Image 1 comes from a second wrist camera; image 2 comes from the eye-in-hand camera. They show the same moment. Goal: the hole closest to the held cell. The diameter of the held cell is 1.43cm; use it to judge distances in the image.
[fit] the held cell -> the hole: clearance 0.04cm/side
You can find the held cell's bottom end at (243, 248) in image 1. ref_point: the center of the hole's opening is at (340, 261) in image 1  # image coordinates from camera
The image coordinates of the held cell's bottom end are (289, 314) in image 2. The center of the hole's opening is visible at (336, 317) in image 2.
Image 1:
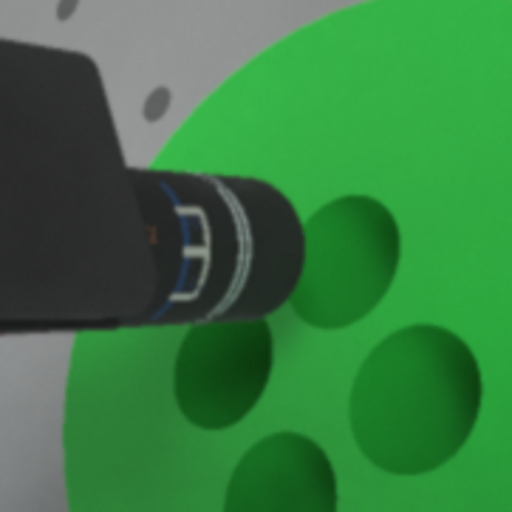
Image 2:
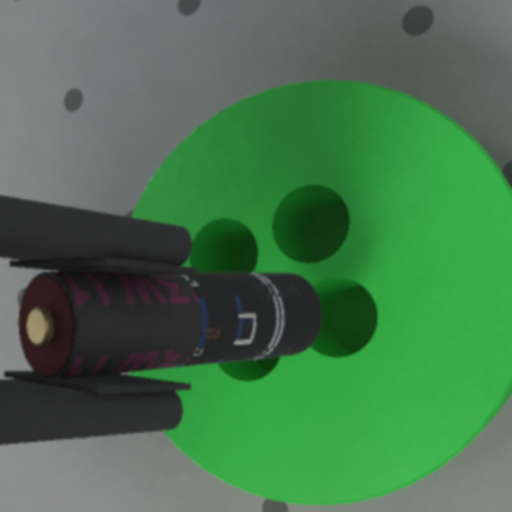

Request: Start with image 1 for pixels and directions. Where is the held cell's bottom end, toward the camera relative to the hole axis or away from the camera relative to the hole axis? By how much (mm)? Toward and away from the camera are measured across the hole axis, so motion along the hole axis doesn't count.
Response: toward, 2.6 mm
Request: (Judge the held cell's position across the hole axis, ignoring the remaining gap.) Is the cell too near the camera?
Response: Yes
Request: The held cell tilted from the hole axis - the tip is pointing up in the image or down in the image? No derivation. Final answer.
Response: up
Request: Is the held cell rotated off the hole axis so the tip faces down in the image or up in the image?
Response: up
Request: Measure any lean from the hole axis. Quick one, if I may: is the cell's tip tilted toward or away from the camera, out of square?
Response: Away
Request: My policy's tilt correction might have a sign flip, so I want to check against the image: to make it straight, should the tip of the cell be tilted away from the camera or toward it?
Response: The tip should be tilted toward the camera.
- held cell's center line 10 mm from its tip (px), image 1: (185, 248)
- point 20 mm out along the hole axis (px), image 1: (211, 200)
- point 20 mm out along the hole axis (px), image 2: (304, 314)
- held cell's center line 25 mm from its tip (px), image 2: (183, 319)
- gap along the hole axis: 15.9 mm
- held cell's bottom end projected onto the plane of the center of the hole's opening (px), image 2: (315, 316)
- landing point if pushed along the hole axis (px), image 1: (345, 294)
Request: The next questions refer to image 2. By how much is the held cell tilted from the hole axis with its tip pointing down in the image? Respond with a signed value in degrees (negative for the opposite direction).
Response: -5
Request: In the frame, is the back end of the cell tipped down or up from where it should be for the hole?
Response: down
